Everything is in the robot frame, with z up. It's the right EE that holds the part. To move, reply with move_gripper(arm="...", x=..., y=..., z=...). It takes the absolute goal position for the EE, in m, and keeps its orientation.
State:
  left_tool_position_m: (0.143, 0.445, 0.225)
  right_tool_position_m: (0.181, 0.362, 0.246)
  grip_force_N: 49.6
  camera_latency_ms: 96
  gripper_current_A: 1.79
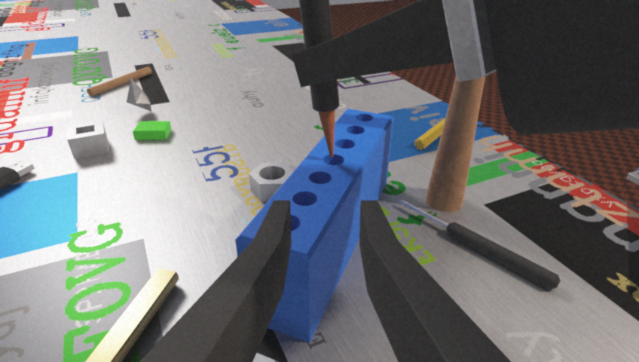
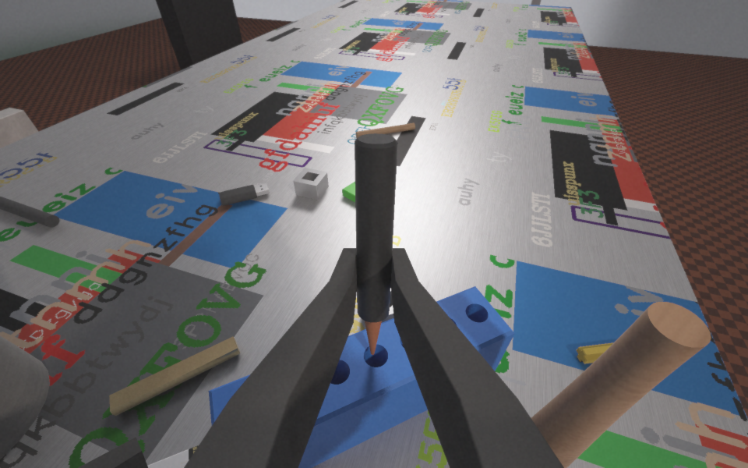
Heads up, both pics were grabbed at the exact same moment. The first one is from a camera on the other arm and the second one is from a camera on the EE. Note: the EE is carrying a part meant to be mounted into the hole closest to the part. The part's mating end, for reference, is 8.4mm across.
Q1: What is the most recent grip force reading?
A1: 49.6 N

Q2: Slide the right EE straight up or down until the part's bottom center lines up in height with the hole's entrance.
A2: move_gripper(arm="right", x=0.181, y=0.362, z=0.244)

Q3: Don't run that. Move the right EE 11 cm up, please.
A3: move_gripper(arm="right", x=0.181, y=0.362, z=0.356)
